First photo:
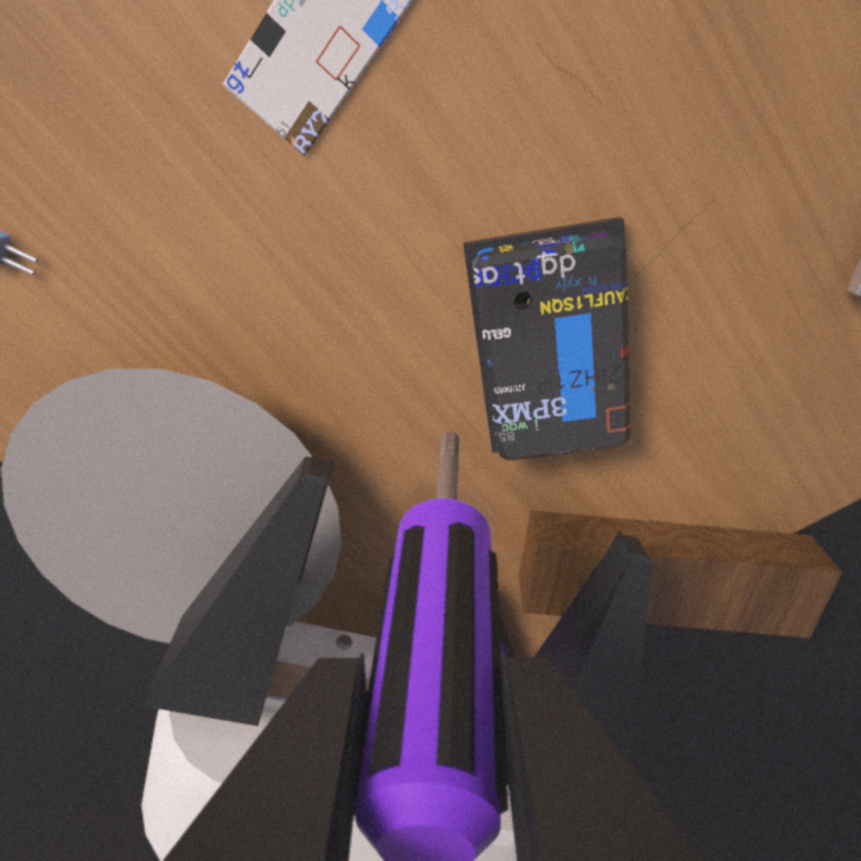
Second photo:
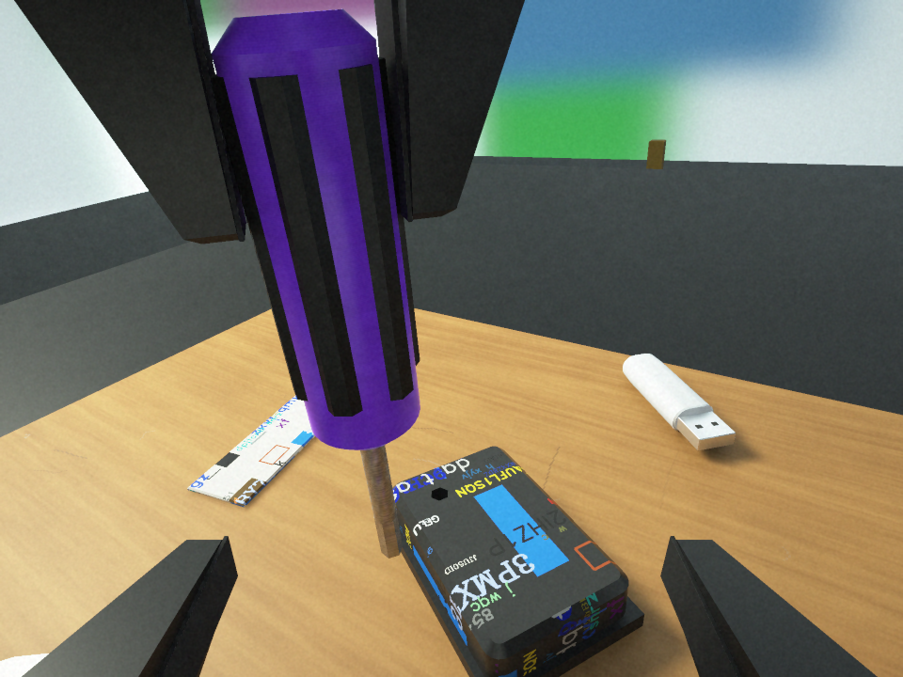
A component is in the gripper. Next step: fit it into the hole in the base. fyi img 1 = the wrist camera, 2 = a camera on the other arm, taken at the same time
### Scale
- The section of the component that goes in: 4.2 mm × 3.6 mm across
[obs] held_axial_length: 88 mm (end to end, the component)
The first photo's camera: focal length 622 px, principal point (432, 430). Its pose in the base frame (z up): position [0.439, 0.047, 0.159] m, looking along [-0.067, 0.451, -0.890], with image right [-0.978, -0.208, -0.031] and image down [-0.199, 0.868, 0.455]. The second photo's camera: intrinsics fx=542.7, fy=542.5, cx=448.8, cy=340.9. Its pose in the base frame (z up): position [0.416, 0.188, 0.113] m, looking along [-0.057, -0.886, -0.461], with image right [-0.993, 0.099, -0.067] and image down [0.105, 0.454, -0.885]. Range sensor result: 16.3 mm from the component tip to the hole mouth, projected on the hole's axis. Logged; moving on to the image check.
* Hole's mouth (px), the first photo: (523, 301)
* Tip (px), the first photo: (450, 437)
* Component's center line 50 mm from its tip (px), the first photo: (440, 598)
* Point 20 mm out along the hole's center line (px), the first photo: (532, 327)
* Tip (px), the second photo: (392, 550)
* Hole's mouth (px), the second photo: (439, 493)
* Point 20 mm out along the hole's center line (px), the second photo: (433, 430)
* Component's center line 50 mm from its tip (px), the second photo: (349, 325)
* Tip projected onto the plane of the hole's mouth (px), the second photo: (401, 606)
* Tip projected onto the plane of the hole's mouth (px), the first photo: (450, 408)

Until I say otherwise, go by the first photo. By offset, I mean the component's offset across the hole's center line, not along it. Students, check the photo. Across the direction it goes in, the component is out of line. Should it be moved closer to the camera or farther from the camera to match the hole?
Closer

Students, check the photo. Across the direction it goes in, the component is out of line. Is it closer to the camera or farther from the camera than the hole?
Farther

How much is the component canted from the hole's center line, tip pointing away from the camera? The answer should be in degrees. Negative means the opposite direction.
-4

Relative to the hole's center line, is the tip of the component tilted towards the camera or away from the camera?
Towards

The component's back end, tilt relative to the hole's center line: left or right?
Left

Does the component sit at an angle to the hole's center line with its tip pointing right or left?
Right
